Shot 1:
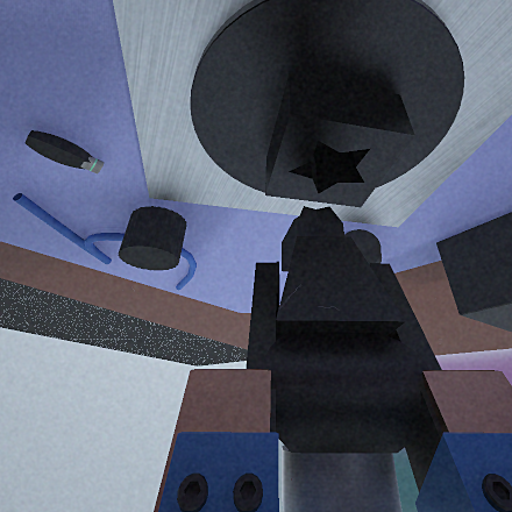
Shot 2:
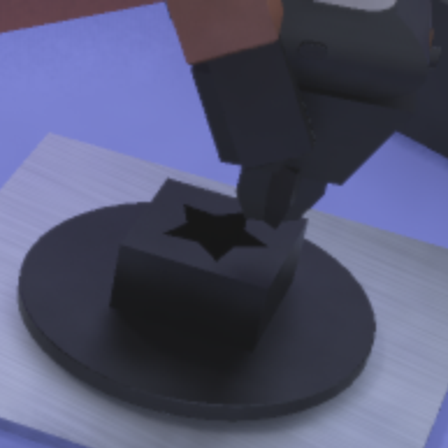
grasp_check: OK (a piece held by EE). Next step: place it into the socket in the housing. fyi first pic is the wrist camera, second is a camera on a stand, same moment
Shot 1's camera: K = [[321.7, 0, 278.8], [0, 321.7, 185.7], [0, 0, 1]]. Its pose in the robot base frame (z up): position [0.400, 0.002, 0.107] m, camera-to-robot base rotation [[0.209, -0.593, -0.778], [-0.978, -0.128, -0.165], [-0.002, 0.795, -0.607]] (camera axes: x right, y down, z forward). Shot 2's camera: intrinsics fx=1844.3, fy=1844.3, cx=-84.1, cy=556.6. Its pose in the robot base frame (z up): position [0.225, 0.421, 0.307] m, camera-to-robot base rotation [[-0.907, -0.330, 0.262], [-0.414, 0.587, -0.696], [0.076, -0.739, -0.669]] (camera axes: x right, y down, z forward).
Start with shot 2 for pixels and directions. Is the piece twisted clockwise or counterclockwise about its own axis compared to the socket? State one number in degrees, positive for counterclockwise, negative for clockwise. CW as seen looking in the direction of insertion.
11

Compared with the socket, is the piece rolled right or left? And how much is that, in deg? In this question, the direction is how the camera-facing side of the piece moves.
right, 11°

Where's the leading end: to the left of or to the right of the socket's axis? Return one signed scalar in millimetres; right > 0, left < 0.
13.6

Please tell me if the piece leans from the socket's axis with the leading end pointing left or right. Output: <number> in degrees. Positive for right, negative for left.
-1

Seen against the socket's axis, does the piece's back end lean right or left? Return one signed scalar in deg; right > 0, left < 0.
1

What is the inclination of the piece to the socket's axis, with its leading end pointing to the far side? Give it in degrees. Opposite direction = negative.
0

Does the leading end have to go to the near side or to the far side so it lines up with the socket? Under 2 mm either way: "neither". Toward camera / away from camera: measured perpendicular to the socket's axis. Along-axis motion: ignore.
far side

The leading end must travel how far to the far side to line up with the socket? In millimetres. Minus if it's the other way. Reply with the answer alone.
5.4
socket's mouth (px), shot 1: [331, 168]
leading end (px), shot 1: [314, 215]
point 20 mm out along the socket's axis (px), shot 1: [337, 215]
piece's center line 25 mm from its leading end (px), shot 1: [319, 279]
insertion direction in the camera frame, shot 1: [0.00, -0.79, 0.61]
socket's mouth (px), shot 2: [215, 231]
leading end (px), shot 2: [269, 214]
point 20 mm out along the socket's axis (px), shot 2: [229, 169]
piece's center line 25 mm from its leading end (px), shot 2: [289, 134]
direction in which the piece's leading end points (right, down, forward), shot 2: [-0.09, 0.74, 0.67]
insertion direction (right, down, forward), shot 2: [-0.08, 0.74, 0.67]
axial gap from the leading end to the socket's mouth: 11.8 mm
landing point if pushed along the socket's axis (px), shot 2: [261, 250]
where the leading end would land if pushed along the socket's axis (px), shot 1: [312, 190]

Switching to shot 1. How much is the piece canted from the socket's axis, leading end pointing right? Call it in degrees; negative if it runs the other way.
0
